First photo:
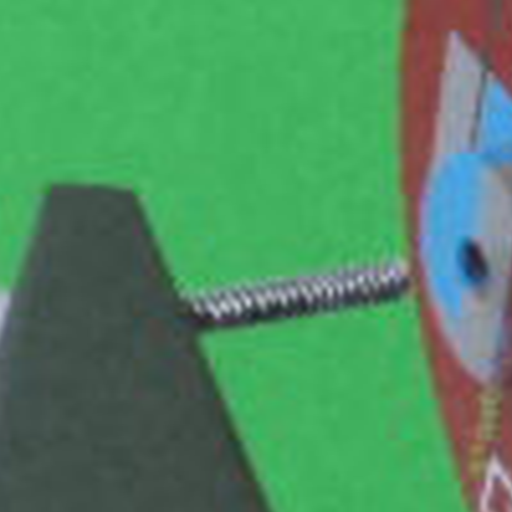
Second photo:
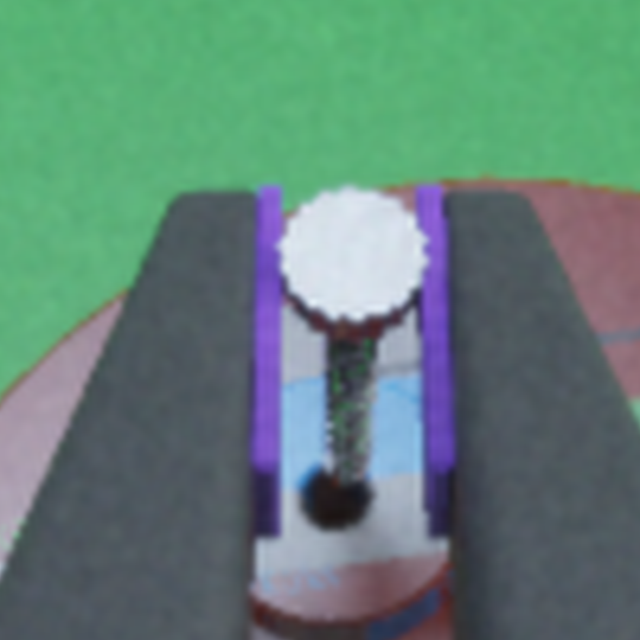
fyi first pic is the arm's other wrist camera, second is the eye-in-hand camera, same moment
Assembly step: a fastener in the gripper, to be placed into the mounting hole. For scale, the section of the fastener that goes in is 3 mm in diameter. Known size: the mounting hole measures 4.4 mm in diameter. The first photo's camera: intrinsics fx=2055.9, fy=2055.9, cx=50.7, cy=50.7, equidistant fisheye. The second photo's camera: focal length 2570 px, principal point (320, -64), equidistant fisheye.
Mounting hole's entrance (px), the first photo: (473, 271)
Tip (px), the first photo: (400, 279)
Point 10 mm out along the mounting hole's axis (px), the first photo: (341, 300)
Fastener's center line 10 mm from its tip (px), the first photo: (264, 303)
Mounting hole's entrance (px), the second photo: (334, 496)
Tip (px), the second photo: (347, 462)
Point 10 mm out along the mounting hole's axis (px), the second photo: (325, 432)
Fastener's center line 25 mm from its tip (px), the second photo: (352, 275)
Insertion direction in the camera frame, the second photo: [0.06, 0.56, 0.83]
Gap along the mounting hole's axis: 5.9 mm
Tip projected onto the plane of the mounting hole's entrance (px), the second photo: (352, 499)
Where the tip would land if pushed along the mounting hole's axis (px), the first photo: (477, 262)

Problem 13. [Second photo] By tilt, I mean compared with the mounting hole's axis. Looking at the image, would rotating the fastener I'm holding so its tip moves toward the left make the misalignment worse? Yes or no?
Yes

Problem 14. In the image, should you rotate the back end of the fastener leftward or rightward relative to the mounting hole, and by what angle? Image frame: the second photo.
Leftward, 3°

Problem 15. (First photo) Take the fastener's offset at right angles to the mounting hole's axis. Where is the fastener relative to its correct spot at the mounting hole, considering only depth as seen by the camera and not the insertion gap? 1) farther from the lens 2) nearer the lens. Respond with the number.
2
